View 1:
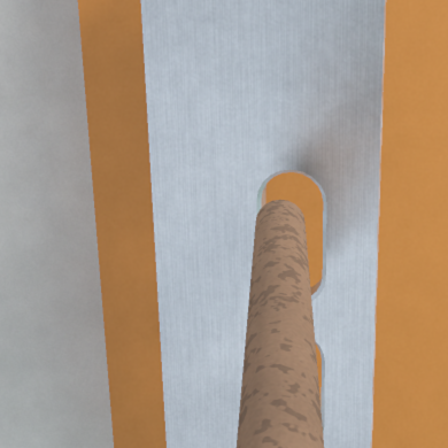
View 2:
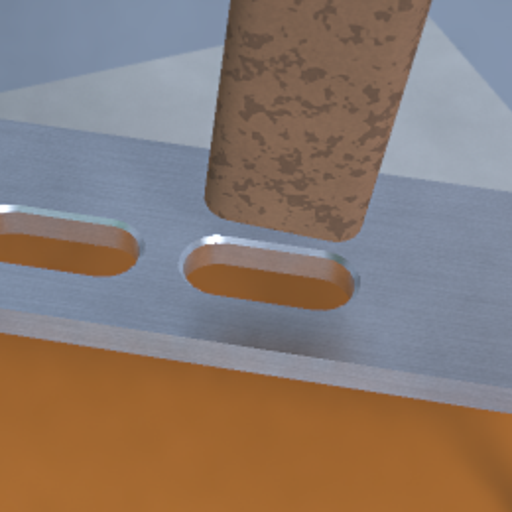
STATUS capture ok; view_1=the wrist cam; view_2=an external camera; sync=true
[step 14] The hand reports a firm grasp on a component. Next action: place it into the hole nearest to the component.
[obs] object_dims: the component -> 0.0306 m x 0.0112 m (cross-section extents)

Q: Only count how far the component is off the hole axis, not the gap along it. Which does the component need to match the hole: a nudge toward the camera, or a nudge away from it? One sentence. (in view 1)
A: It needs a nudge away from the camera.

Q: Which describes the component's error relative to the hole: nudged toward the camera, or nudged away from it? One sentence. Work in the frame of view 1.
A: It's nudged toward the camera.

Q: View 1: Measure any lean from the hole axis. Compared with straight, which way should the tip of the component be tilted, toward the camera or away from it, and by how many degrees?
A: Toward the camera, 7.6°

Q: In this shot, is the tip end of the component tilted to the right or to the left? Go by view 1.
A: It's tilted to the left.
